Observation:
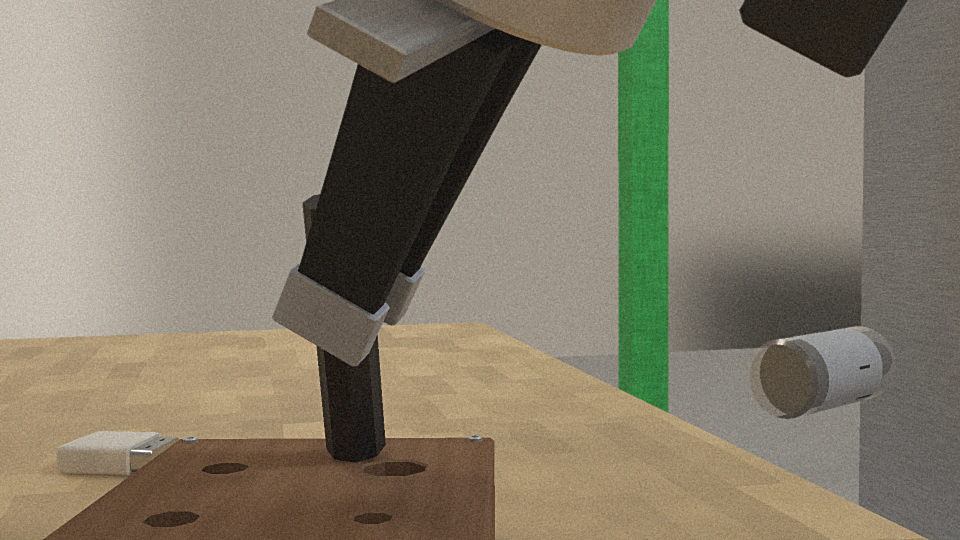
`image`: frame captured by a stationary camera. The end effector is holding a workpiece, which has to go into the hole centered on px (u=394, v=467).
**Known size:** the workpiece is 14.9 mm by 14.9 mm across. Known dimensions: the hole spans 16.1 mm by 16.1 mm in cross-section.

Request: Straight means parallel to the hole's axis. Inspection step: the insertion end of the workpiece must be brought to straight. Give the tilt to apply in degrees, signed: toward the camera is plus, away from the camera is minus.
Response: 18°

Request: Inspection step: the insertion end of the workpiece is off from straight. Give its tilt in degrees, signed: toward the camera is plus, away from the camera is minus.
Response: -18°

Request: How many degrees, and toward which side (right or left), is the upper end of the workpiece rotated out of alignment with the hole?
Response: 3° to the left

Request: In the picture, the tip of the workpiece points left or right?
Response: right

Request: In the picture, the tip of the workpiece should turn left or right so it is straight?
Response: left

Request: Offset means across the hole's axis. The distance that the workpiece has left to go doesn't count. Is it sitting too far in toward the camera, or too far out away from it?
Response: Too far out away from it

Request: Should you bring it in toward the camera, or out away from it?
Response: In toward the camera

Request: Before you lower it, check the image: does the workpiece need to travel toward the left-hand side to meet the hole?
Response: No

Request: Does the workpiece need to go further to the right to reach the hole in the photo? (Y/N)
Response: Y
